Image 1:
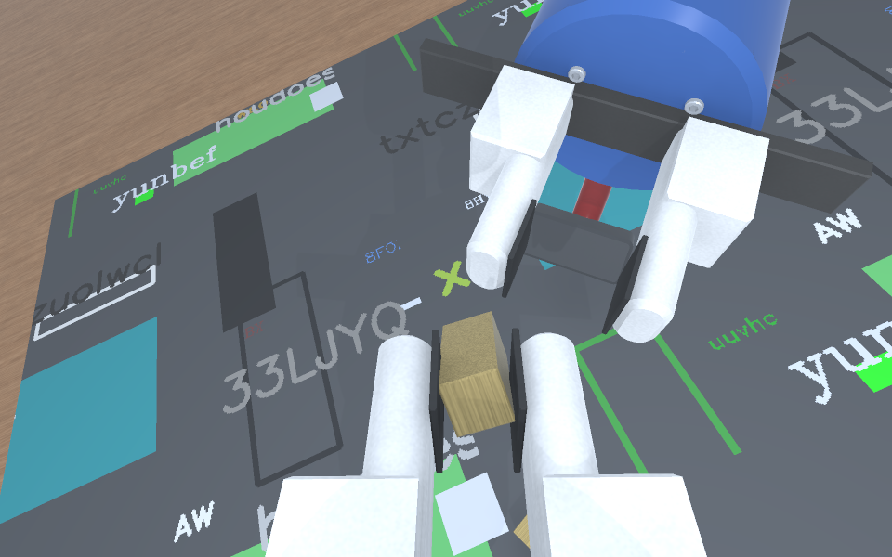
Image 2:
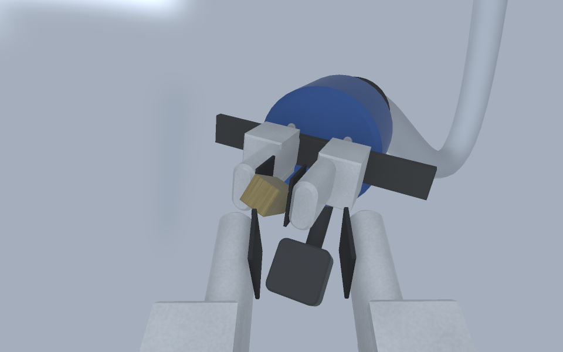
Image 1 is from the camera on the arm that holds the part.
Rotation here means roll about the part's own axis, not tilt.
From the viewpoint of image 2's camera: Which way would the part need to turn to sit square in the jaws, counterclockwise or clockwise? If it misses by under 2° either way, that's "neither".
Counterclockwise

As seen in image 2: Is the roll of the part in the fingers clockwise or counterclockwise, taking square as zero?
Clockwise

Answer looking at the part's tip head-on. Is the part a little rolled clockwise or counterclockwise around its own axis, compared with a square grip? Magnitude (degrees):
Clockwise, 17°

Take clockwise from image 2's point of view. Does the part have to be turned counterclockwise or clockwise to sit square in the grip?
Counterclockwise
